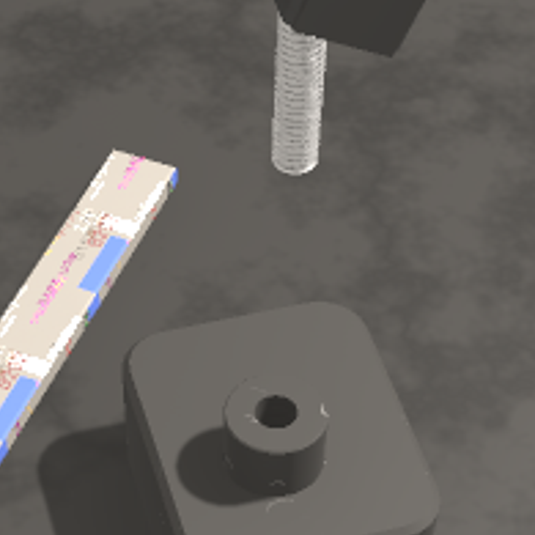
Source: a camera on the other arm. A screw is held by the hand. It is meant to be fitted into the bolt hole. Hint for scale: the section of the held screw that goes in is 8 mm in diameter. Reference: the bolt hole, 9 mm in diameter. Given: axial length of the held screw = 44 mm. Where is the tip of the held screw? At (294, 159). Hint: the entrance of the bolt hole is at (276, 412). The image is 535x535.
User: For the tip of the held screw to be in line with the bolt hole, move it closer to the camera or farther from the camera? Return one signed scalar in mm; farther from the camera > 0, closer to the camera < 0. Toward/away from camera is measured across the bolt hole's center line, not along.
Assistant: 3.5
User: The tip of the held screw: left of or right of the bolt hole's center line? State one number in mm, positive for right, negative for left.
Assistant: 0.8
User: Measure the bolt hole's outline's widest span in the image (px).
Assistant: 43
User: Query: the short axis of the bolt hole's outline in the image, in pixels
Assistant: 33
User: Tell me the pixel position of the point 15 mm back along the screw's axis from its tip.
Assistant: (299, 81)
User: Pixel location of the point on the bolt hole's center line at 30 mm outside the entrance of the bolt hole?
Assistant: (282, 302)
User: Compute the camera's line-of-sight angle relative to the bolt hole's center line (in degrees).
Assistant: 43
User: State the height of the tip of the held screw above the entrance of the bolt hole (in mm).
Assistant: 65.1
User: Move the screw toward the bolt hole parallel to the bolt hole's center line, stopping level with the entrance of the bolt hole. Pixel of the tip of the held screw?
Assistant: (279, 424)
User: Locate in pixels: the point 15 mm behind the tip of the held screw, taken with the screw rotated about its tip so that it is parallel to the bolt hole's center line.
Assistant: (299, 81)
